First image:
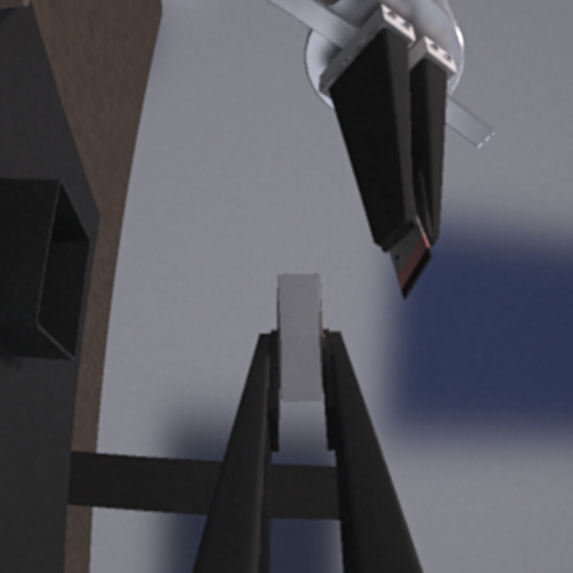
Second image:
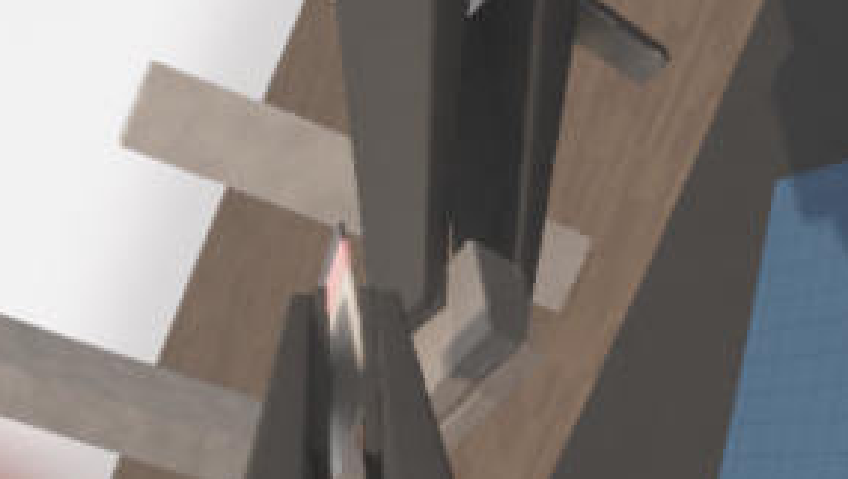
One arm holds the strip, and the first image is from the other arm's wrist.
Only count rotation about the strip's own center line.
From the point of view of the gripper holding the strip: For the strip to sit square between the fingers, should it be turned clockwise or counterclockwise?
counterclockwise
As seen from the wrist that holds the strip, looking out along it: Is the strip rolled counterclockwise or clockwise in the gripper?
clockwise
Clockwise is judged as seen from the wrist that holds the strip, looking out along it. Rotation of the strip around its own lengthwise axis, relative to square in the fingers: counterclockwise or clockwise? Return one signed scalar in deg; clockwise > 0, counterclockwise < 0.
15
